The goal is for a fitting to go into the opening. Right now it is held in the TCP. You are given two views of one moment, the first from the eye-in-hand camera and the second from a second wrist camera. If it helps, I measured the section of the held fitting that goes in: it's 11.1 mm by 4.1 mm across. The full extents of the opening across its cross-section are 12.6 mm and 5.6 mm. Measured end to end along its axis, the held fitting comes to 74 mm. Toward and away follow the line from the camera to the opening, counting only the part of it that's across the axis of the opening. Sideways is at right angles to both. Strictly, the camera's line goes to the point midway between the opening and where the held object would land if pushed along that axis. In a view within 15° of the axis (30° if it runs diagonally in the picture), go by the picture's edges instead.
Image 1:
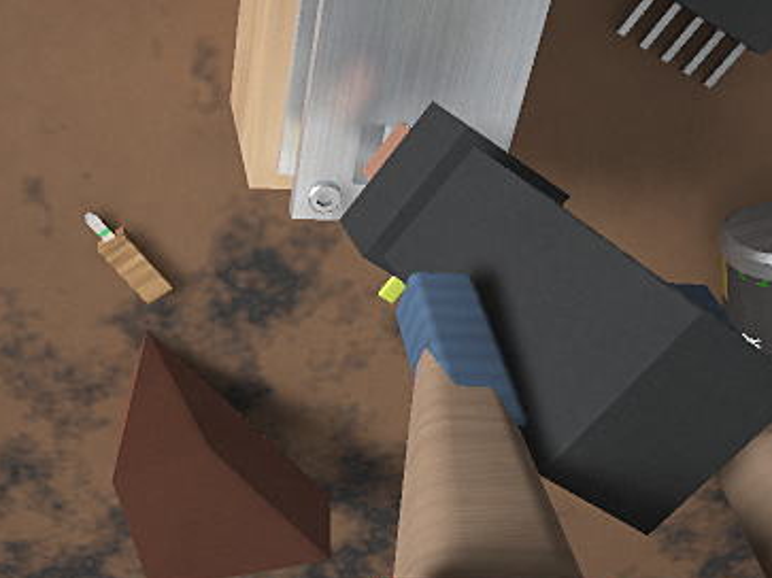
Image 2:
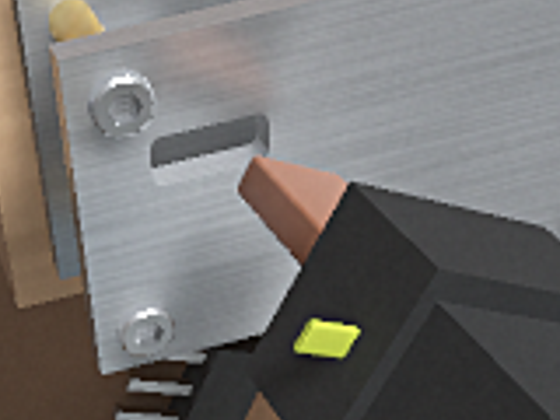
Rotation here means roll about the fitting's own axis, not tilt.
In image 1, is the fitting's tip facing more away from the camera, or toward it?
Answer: Away
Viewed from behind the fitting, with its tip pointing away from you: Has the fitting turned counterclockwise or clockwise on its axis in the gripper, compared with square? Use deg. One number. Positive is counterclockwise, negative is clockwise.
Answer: -30
